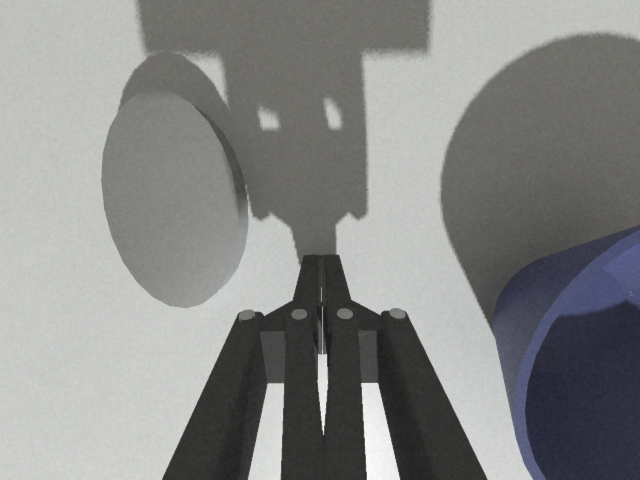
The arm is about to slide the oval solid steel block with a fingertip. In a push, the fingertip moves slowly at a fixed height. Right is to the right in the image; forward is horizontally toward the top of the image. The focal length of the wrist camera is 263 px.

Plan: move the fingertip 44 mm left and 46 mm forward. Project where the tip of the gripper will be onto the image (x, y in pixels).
(218, 170)

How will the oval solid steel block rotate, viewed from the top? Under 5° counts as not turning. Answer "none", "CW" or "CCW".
CCW

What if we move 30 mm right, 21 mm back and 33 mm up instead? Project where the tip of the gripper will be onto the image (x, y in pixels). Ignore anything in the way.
(408, 364)
